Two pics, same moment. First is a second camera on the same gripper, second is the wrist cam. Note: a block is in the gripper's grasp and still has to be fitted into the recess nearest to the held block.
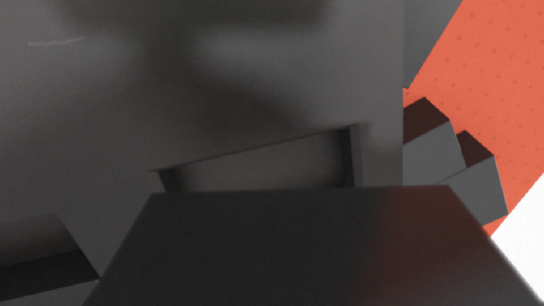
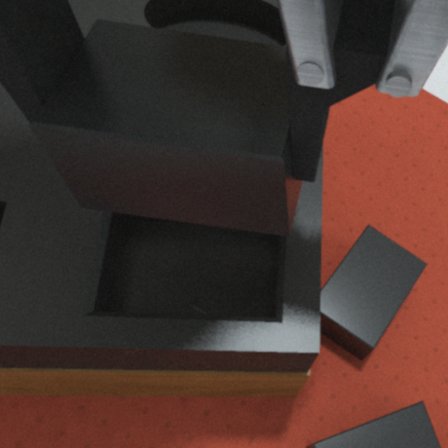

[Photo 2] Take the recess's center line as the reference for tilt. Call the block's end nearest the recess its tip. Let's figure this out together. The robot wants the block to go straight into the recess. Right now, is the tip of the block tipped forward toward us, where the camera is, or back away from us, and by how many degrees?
Forward toward us, 10.7 degrees.
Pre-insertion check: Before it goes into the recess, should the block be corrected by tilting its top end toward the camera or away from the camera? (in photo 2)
Its top end should be tilted 10.7° toward the camera.
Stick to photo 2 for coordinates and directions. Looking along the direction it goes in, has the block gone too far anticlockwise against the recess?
No
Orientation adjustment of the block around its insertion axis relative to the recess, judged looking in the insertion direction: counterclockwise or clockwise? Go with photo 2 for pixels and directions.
counterclockwise
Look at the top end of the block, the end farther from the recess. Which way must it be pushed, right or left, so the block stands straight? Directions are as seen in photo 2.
Right
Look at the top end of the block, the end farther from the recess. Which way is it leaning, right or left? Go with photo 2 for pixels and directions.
Left
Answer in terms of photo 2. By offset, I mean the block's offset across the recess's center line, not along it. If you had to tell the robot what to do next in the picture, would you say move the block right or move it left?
I'd say move it left.
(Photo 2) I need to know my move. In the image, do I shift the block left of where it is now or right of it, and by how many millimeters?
Left of it, 7.6 mm
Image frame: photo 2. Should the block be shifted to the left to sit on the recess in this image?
Yes
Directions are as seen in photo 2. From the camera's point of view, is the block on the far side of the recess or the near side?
The far side
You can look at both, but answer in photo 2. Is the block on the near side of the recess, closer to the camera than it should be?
No
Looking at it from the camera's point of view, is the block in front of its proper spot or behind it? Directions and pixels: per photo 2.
behind
